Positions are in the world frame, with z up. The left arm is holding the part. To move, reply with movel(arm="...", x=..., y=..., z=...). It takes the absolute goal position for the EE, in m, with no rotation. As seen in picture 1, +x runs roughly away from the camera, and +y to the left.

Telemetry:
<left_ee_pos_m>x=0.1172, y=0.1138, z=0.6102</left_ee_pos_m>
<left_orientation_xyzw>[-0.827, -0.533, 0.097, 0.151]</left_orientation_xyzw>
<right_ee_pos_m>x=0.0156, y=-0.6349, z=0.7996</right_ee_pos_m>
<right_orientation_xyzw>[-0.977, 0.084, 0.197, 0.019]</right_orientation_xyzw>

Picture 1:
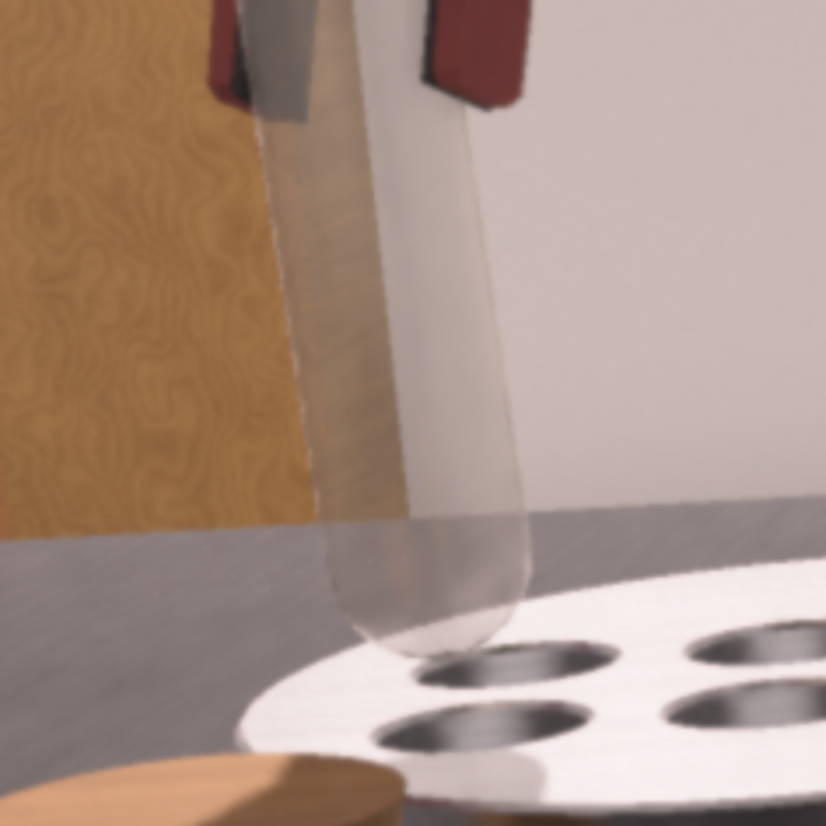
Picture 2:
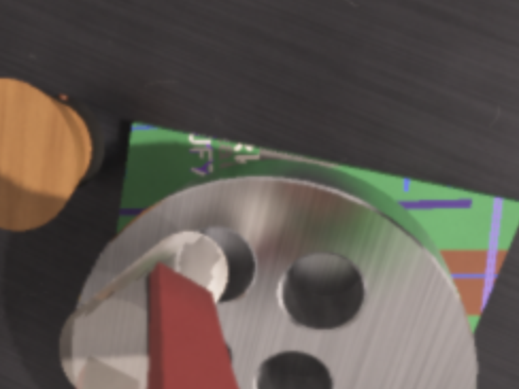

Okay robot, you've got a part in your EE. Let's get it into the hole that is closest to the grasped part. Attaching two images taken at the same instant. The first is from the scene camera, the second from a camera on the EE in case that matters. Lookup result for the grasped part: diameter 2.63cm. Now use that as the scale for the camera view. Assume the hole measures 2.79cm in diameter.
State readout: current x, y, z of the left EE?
x=0.1172, y=0.1138, z=0.6102
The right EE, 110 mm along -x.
movel(arm="right", x=-0.0944, y=-0.6349, z=0.7996)
